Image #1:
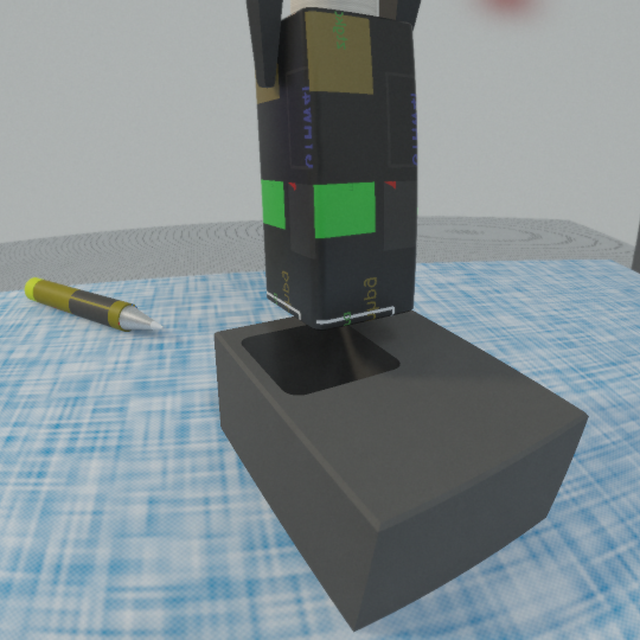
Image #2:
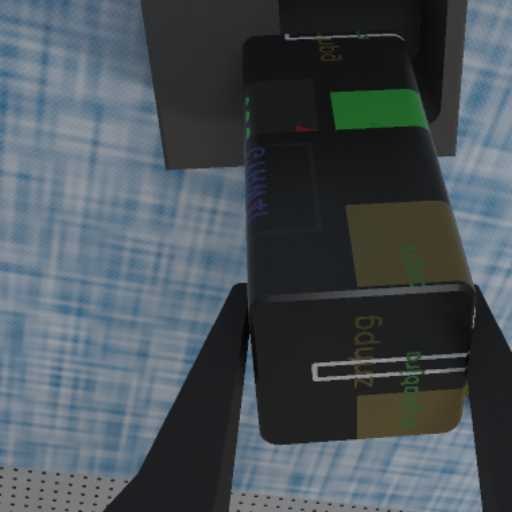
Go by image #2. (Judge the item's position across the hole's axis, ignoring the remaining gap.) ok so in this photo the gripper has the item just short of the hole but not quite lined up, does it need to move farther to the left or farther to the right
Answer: farther to the right
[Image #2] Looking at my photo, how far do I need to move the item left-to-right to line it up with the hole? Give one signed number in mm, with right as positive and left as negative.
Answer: +11.5 mm
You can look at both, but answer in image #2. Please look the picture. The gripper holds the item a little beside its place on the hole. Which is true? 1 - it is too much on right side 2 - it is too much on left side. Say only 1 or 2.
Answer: 2
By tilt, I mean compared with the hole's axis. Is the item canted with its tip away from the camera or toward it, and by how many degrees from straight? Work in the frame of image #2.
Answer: Tip toward the camera, 4°
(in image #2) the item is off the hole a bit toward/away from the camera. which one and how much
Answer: away, 4.2 mm
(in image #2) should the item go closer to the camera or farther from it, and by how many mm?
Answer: closer to the camera, 4.2 mm
